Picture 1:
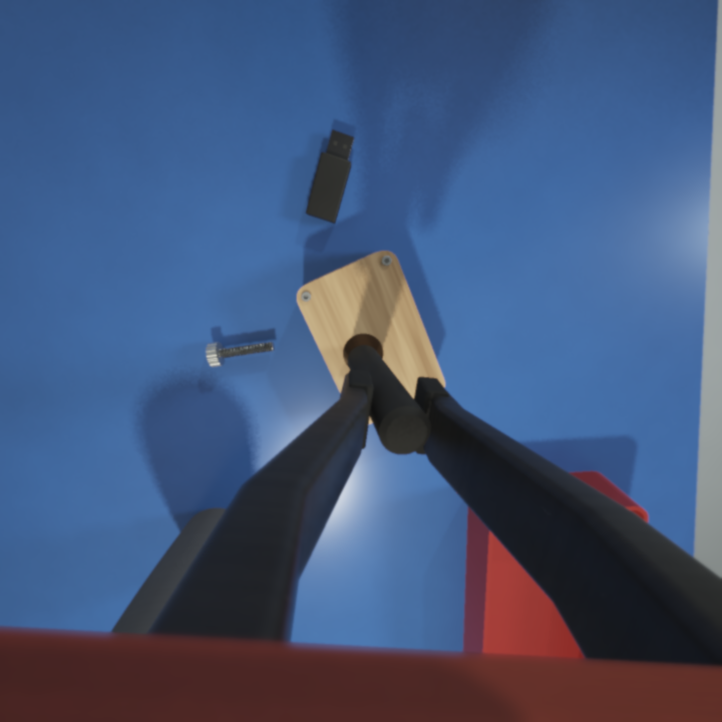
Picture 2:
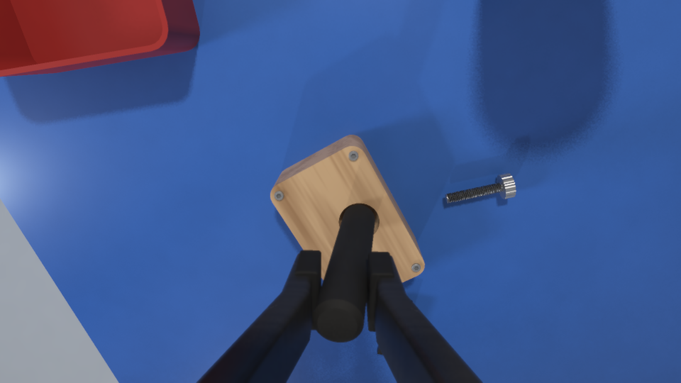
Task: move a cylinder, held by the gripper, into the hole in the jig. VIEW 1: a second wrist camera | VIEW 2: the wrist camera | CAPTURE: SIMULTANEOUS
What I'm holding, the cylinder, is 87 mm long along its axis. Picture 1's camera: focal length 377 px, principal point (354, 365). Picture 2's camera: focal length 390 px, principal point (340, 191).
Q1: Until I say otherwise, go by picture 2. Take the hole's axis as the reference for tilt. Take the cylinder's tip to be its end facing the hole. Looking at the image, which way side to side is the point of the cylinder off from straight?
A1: Right
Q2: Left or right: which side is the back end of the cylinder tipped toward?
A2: Left
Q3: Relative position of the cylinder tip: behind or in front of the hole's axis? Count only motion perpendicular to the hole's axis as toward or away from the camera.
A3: in front
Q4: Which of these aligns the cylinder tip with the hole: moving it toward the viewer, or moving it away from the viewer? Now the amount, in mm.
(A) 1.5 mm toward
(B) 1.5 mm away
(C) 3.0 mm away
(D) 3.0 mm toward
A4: C
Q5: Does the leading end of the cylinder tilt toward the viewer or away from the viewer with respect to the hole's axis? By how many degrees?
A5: away, 1 degree
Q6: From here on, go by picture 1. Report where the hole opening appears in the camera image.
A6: (363, 353)
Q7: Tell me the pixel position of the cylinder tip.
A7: (362, 359)
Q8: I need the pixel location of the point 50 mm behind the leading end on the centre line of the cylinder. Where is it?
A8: (382, 392)
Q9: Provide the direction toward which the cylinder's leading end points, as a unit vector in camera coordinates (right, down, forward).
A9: [-0.14, -0.28, 0.95]
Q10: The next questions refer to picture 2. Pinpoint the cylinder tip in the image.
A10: (359, 218)
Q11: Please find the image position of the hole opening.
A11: (359, 222)
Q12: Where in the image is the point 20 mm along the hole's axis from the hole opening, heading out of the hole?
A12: (360, 238)
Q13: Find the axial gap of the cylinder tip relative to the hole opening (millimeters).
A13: 1.7 mm
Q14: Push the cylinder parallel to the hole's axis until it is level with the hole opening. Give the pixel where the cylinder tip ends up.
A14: (359, 217)
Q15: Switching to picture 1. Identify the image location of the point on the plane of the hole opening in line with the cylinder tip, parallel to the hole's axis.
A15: (362, 358)
